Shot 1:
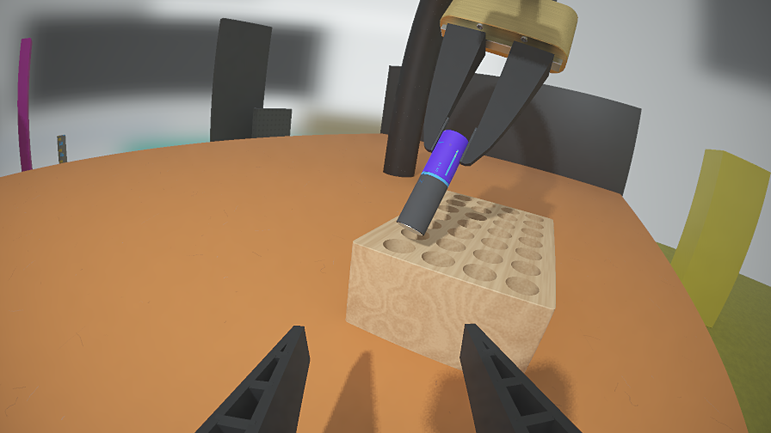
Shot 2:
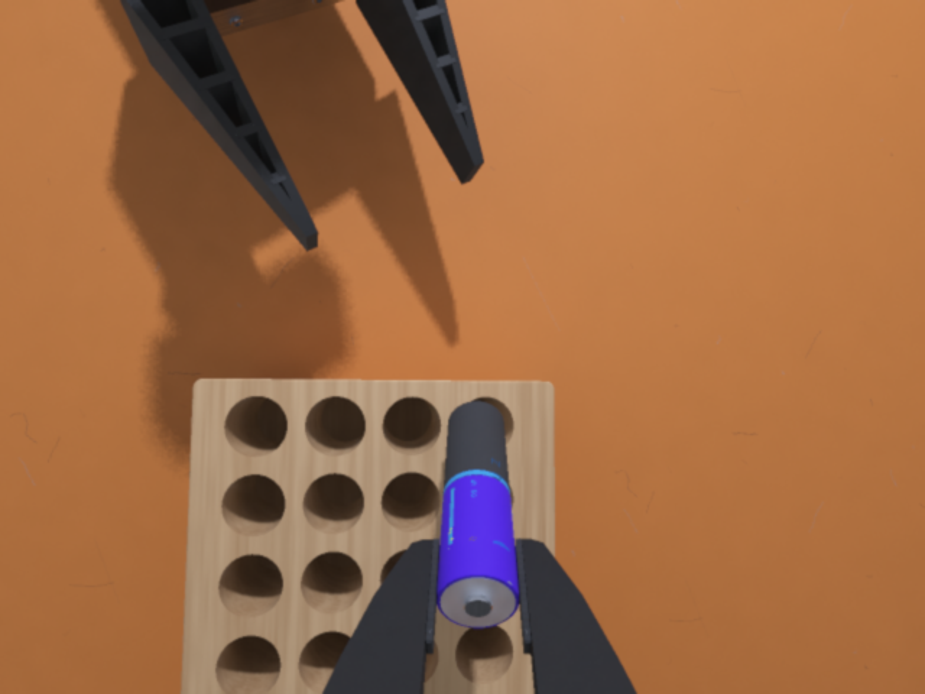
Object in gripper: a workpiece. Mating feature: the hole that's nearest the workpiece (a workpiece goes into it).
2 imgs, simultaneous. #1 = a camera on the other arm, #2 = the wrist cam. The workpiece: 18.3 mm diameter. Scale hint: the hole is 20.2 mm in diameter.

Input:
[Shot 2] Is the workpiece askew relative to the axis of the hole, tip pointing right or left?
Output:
right

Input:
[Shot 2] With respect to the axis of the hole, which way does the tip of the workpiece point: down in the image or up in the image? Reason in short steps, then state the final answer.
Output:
Tip at [475, 423]
50 mm back along its center line: [477, 548]
If it were straight, that would be at [509, 440]
The difference has a component of 113.9 px down in the image
At about 4.26 px/mm, that's 113.9 / 4.26 = 26.7 mm
Its tail end leans asin(26.7 / 50) = 32° that way, so its tip points up in the image
Final answer: up

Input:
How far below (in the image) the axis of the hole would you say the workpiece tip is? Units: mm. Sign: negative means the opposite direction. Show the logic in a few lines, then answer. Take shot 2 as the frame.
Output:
Tip at [475, 423], hole at [485, 425]
Gap along the axis ≈ 13.4 mm
Pushed straight in, it lands at [469, 420]
Its miss has a component of 5.2 px up in the image
Scale that way ≈ 2.87 px/mm
Offset = 5.2 / 2.87 = 1.8 mm
Final answer: -1.8

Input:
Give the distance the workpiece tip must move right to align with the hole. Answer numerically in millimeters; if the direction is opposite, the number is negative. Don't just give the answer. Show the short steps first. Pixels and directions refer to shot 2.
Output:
Tip at [475, 423], hole at [485, 425]
Gap along the axis ≈ 13.4 mm
Pushed straight in, it lands at [469, 420]
Its miss has a component of 15.8 px left
Scale that way ≈ 2.82 px/mm
Offset = 15.8 / 2.82 = 5.6 mm
Final answer: 5.6
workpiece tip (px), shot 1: [409, 229]
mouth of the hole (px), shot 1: [399, 245]
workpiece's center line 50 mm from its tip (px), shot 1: [446, 157]
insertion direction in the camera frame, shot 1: [-0.13, 0.93, 0.33]
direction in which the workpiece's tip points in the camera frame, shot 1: [-0.47, 0.88, -0.13]
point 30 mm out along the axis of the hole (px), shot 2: [503, 434]
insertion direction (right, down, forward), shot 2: [-0.13, 0.06, 0.99]
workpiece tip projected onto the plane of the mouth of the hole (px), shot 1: [406, 249]

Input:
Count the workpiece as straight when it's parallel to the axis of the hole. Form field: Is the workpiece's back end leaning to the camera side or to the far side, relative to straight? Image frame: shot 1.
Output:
The back end leans 29° to the far side.
